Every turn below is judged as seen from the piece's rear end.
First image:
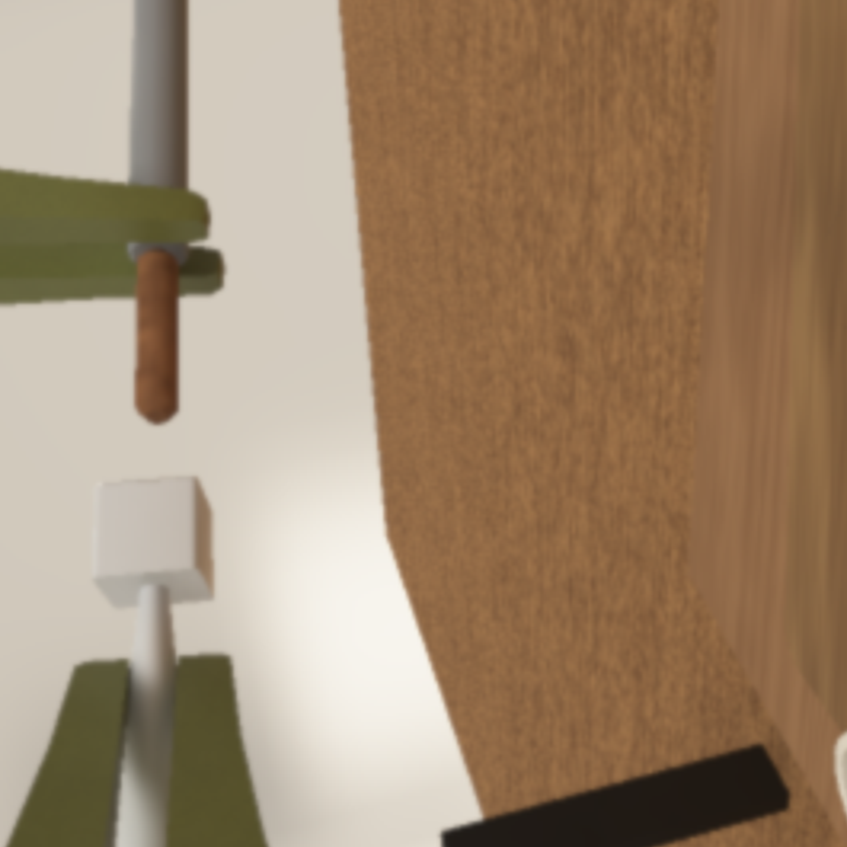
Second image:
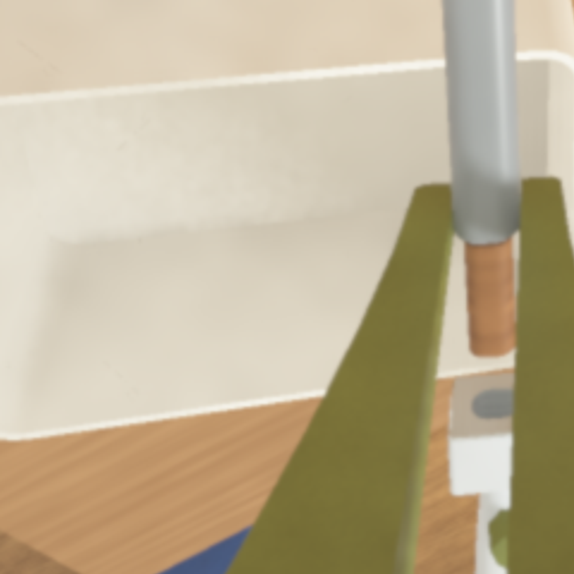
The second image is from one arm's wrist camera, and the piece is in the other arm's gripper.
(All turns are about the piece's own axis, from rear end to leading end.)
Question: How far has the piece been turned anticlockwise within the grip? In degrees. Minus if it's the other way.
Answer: 7
